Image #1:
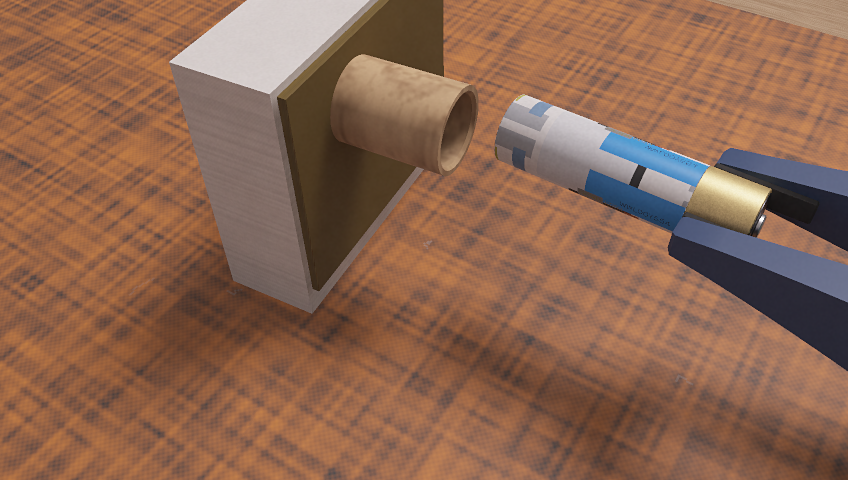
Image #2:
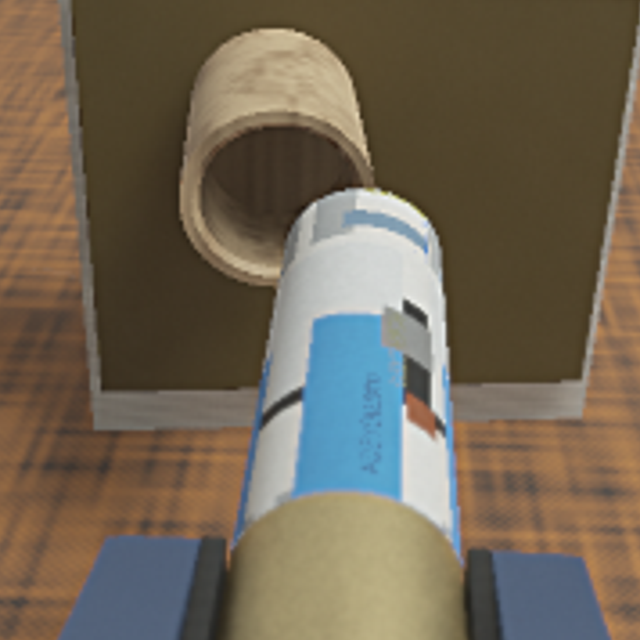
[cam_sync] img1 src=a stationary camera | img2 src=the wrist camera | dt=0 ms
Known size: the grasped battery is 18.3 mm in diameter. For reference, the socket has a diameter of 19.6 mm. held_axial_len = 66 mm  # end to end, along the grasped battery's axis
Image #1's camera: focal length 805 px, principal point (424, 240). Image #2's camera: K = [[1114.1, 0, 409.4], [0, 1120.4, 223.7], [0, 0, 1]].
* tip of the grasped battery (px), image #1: (511, 127)
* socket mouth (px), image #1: (458, 131)
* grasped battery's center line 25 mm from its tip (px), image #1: (597, 162)
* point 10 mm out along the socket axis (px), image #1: (494, 142)
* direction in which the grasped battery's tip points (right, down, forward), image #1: [-0.83, -0.41, 0.38]
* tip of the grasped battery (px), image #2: (362, 257)
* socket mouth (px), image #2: (278, 202)
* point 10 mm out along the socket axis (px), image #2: (280, 240)
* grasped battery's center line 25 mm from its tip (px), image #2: (355, 385)
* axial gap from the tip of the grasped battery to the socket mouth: 10.6 mm
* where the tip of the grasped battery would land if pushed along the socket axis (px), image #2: (355, 216)
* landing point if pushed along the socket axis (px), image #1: (474, 116)
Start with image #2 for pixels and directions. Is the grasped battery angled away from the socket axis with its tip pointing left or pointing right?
right
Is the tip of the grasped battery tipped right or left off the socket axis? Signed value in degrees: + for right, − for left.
7
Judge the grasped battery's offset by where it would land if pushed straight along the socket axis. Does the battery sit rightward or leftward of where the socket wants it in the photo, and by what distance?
Rightward, 9.3 mm
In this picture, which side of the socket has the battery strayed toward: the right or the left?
It has strayed toward the right.
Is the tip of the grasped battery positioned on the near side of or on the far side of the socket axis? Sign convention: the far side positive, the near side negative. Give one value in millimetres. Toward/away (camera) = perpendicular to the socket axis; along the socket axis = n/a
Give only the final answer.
3.2
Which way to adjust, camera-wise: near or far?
Near.
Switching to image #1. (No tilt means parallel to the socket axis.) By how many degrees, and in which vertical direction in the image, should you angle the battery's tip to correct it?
5° down
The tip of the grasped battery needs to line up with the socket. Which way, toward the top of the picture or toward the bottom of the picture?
down
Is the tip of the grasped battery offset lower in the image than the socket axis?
no
